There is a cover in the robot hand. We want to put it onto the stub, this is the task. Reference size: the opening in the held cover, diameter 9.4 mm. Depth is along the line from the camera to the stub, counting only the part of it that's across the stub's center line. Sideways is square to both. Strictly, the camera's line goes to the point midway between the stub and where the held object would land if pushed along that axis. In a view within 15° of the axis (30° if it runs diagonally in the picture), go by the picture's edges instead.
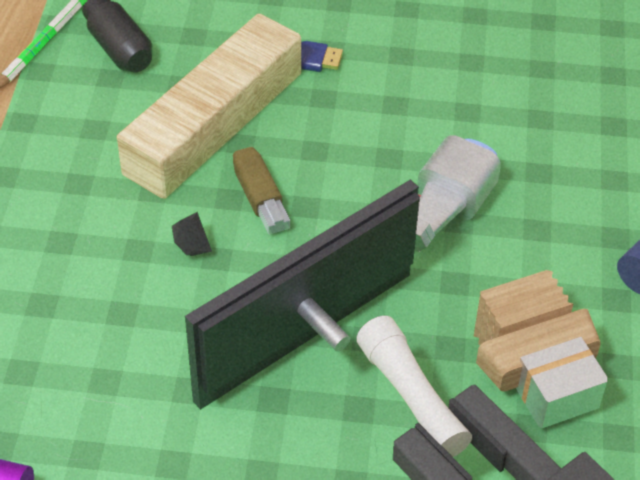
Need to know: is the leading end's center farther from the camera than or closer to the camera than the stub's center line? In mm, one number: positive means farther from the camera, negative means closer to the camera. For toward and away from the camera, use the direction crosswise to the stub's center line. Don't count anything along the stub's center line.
7
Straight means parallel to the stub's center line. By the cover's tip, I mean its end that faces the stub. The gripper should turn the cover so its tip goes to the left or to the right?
So the tip goes to the left.
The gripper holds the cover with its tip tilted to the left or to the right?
The tip is tilted to the right.
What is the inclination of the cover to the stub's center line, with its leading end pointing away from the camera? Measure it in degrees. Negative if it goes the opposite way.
8
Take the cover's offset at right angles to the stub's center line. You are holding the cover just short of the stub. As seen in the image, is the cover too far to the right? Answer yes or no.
Yes
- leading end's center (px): (375, 330)
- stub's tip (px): (342, 344)
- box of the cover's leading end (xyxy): [356, 315, 393, 345]
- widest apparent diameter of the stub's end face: 20 px
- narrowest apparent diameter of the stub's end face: 9 px
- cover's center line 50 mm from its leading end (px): (430, 411)
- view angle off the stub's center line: 64°
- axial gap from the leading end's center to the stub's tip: 4 mm
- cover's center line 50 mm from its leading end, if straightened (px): (448, 403)
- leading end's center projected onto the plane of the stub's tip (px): (370, 325)
